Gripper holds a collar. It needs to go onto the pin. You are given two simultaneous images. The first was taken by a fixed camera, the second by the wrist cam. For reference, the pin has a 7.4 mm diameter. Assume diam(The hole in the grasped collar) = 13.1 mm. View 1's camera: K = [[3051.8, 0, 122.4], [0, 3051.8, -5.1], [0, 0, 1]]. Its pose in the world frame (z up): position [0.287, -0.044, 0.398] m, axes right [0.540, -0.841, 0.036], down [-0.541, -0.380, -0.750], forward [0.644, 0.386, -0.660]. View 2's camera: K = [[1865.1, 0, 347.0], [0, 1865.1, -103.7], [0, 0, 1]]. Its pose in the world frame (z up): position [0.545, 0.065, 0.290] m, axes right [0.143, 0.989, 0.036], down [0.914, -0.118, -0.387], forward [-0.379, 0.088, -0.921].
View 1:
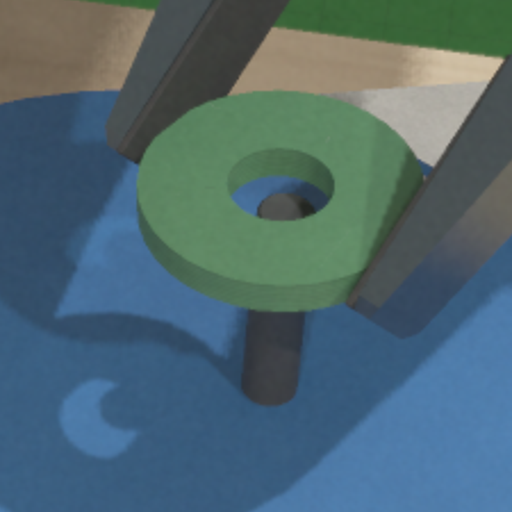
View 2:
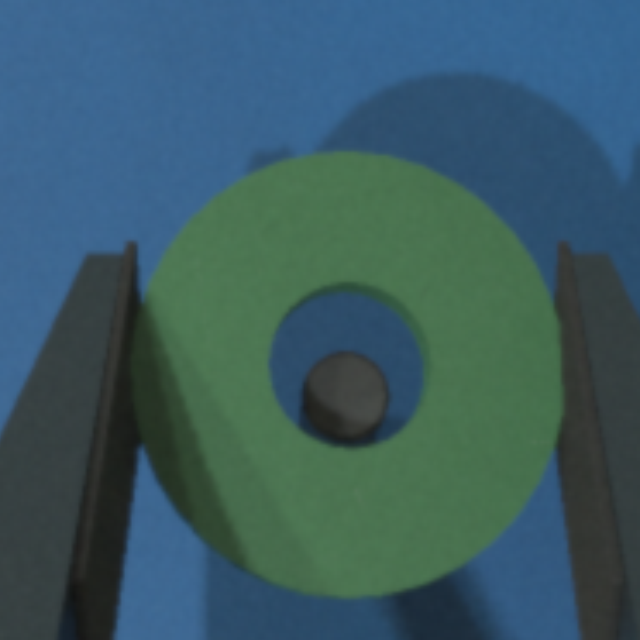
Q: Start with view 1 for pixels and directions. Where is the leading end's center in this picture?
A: (279, 212)

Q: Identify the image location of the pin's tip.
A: (286, 211)

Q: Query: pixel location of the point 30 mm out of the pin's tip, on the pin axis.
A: (305, 29)

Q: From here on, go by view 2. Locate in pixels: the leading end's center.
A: (344, 372)

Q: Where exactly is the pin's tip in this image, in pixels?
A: (345, 395)

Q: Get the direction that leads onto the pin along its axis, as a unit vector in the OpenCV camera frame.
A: [-0.04, 0.39, 0.92]

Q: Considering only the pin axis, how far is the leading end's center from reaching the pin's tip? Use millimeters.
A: 1.2 mm

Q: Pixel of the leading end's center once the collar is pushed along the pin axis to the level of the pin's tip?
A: (344, 374)

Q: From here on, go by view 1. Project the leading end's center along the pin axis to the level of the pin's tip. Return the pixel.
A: (279, 219)

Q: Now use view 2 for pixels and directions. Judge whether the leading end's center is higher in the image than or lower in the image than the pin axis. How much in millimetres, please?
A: 1.6 mm higher

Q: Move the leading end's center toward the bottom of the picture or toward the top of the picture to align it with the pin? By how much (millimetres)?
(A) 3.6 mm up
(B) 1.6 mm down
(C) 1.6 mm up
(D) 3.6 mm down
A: B

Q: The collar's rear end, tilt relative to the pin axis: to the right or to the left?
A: Right

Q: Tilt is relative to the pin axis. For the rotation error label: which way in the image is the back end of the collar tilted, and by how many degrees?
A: Right, 3°
